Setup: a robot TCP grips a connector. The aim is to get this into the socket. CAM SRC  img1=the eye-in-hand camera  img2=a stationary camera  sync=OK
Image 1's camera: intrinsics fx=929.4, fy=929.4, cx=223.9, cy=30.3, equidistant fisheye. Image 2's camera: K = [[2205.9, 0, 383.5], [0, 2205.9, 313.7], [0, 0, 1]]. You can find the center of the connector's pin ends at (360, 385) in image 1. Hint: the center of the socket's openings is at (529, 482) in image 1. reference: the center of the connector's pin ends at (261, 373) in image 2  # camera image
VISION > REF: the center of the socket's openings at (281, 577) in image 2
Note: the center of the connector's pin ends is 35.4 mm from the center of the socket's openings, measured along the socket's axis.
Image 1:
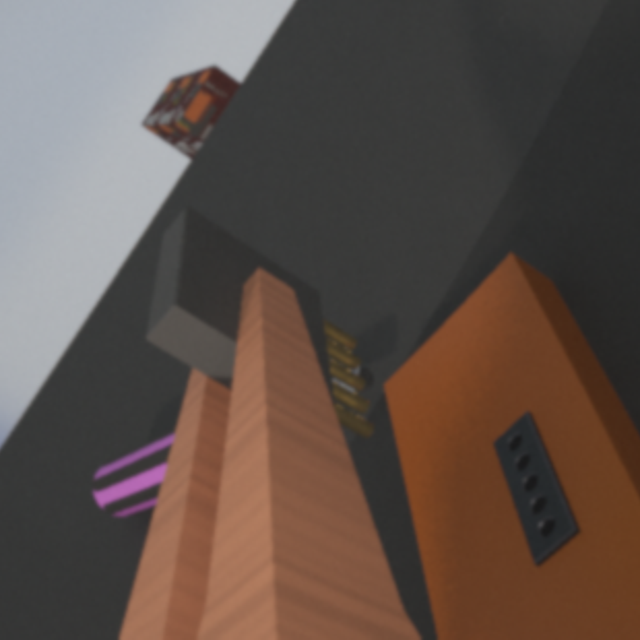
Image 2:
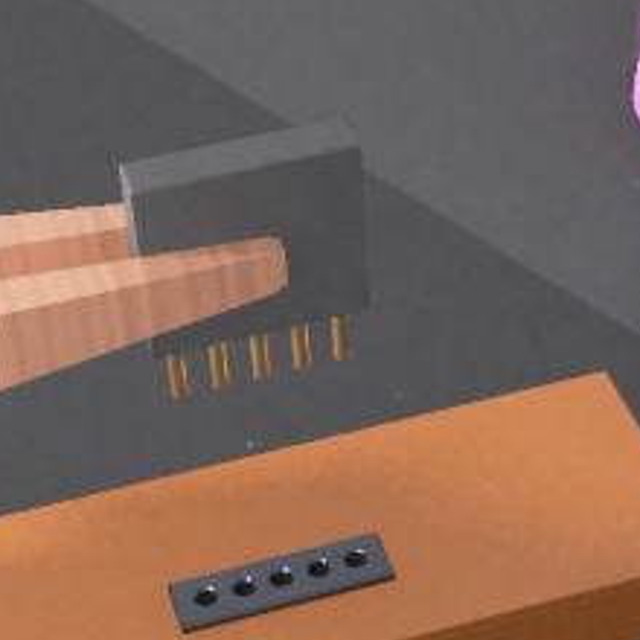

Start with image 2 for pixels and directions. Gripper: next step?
It's lined up and straight, so slide it straight in.
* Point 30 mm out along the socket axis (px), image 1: (387, 403)
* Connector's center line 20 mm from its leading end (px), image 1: (245, 315)
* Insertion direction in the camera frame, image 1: [0.80, 0.58, 0.14]
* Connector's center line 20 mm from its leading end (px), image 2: (248, 242)
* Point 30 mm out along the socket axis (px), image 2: (264, 405)
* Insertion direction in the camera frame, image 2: [0.04, 0.78, 0.63]
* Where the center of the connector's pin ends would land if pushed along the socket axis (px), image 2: (281, 578)
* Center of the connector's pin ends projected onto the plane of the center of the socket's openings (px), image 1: (531, 481)
